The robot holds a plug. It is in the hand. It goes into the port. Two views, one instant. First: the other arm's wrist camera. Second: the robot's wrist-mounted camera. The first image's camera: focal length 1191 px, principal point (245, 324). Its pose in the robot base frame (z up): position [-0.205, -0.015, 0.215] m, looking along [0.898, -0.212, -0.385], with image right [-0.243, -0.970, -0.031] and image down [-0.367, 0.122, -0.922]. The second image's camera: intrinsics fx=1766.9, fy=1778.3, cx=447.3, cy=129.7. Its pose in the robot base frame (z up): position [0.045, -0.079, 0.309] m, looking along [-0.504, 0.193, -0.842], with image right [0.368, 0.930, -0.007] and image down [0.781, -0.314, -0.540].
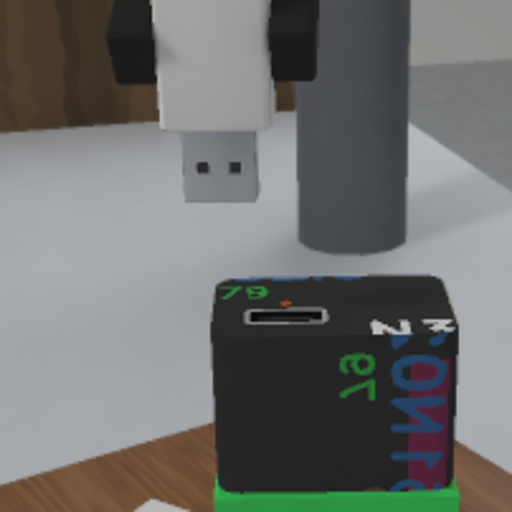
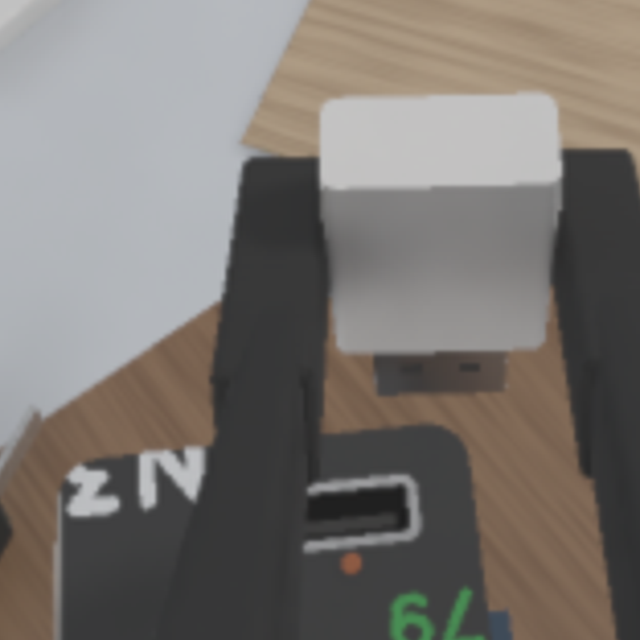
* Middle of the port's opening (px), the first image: (286, 316)
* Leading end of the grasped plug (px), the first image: (222, 197)
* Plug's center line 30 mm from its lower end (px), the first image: (212, 11)
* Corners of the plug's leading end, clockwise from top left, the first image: (188, 194), (259, 193), (257, 201), (184, 202)
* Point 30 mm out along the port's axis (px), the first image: (282, 148)
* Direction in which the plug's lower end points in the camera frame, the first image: [0.04, 0.92, 0.39]
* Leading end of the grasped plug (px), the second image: (439, 372)
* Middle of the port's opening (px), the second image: (347, 513)
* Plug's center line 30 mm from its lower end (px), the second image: (439, 205)
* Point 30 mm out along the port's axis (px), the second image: (329, 390)
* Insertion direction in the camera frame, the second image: [0.01, 0.54, 0.84]
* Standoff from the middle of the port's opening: 23 mm
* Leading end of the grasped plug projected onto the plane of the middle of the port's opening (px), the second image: (442, 467)
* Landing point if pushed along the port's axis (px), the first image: (227, 325)
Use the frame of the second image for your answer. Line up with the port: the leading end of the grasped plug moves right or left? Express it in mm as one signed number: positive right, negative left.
-10
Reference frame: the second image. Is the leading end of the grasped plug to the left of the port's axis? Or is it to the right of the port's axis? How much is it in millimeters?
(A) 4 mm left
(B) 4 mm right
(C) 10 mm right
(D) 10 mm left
C
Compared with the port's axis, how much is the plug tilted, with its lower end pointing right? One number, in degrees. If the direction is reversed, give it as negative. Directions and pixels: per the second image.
-1
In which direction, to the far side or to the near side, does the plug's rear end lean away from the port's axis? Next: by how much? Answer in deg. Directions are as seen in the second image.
Far side, 1 degree
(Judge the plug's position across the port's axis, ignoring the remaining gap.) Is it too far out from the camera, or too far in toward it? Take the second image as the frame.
Too far out from the camera, 4 mm.
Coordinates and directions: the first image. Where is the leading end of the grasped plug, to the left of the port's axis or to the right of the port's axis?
Left
